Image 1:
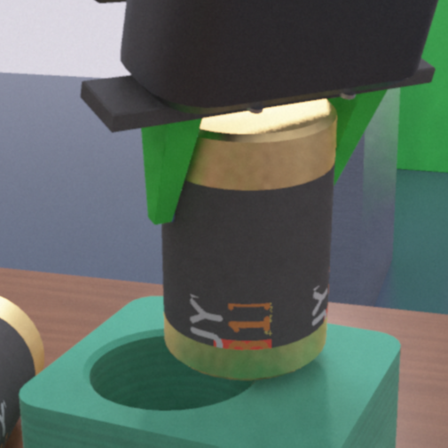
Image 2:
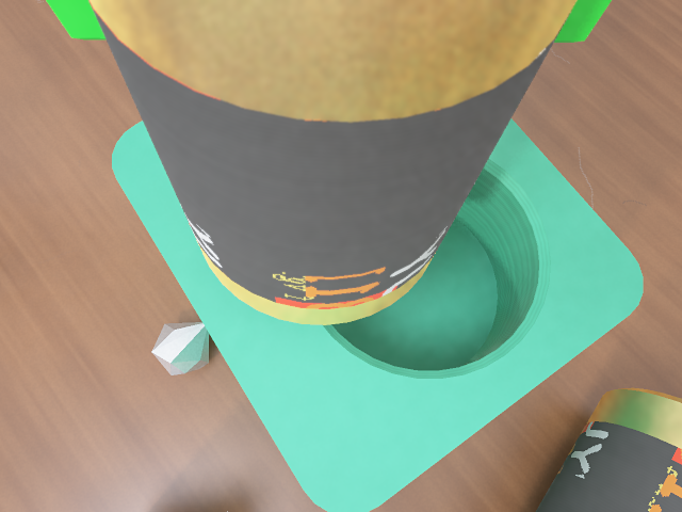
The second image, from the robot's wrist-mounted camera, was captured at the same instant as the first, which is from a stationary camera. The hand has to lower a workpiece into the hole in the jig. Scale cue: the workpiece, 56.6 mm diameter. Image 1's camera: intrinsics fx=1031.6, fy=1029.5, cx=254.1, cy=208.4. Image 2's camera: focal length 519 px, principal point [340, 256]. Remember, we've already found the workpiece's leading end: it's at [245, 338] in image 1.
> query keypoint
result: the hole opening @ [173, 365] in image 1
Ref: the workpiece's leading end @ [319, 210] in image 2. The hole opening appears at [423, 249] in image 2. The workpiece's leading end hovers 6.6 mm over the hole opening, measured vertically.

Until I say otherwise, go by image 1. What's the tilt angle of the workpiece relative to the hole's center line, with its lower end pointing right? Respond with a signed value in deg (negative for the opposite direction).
-1
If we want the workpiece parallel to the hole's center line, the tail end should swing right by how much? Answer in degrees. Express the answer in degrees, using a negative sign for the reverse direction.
-1
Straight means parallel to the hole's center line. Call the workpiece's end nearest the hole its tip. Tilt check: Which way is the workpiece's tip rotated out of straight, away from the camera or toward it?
The tip is rotated 6° away from the camera.
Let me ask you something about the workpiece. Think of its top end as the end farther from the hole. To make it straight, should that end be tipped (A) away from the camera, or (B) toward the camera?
A
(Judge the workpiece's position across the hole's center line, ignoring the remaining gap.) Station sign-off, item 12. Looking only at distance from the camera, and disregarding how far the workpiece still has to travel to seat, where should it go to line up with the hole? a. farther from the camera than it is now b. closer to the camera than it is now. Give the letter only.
b
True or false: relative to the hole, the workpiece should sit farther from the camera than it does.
False
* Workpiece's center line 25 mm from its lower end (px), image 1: [246, 275]
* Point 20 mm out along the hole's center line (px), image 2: [440, 217]
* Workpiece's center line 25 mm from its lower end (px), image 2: [322, 147]
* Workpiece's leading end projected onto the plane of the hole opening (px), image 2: [319, 221]
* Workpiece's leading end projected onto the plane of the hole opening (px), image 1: [245, 355]
